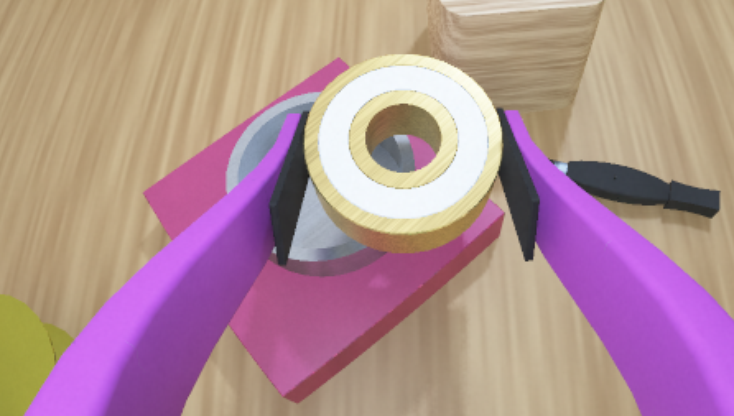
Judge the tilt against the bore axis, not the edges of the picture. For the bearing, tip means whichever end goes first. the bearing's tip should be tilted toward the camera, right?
yes
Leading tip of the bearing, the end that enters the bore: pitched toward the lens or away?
Away
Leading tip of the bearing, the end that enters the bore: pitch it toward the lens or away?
Toward the lens
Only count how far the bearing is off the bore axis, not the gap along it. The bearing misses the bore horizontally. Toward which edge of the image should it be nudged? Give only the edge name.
left
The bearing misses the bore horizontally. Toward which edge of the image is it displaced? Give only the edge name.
right
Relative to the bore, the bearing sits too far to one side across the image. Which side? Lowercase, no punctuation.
right
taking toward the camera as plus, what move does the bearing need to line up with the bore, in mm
-11 mm
